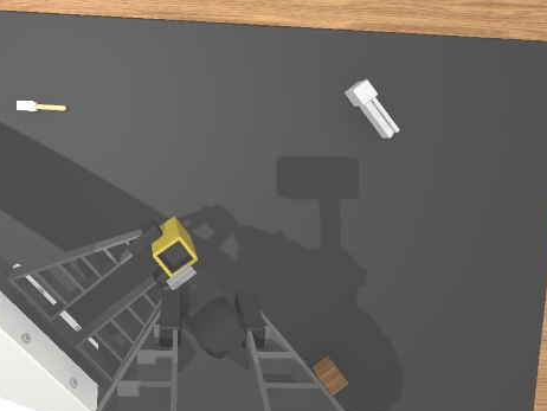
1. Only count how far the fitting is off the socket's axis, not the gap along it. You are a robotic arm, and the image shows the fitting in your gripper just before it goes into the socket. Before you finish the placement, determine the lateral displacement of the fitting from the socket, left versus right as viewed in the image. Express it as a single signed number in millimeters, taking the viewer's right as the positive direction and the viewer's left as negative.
+1 mm
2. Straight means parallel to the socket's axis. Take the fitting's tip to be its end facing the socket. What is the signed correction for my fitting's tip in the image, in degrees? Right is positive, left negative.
13°
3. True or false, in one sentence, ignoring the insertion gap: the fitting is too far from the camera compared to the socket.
True, it is too far from the camera.
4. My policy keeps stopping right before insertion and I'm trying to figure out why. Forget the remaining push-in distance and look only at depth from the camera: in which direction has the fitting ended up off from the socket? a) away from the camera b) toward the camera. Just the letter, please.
a
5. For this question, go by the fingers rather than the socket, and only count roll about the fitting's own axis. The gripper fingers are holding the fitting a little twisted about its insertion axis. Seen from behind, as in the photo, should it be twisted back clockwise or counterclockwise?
Clockwise
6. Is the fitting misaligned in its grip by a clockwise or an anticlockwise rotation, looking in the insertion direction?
Anticlockwise
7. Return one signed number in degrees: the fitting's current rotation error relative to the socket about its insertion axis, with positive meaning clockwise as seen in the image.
5
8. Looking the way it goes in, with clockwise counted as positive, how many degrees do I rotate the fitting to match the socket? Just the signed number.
-5
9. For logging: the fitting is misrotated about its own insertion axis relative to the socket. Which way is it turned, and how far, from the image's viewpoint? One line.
clockwise 5 degrees
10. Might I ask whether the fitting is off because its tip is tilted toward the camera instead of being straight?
No
